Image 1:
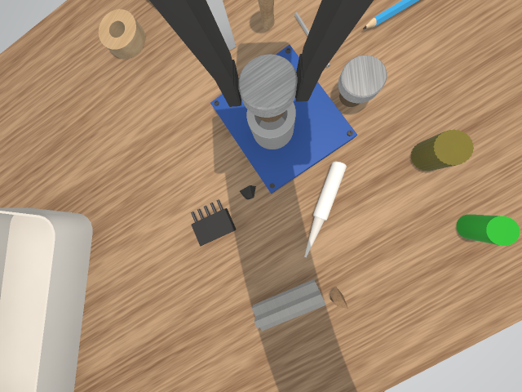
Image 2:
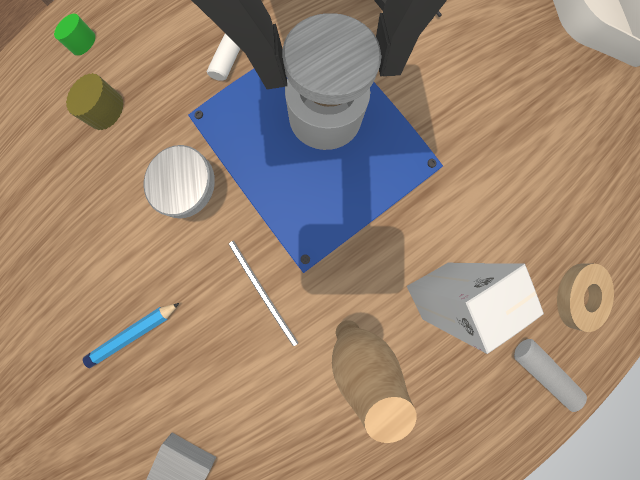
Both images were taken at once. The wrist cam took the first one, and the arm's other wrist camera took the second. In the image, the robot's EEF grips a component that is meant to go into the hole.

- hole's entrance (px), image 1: [270, 113]
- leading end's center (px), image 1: [270, 107]
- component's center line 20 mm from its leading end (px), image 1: [268, 92]
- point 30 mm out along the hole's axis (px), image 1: [268, 93]
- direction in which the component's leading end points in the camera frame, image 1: [0.11, 0.10, 0.99]
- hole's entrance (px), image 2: [327, 89]
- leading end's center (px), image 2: [328, 83]
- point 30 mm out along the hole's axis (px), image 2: [330, 56]
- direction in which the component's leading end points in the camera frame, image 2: [-0.02, -0.01, 1.00]
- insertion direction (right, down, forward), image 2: [-0.02, 0.05, 1.00]
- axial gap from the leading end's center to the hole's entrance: 8.0 mm
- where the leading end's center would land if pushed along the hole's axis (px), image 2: [328, 90]
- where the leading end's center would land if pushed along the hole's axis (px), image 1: [270, 112]
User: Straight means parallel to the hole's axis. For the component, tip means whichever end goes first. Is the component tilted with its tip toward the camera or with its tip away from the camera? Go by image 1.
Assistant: It's tilted 4° with its tip toward the camera.
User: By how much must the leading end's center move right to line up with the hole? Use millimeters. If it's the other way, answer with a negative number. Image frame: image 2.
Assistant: -0.2
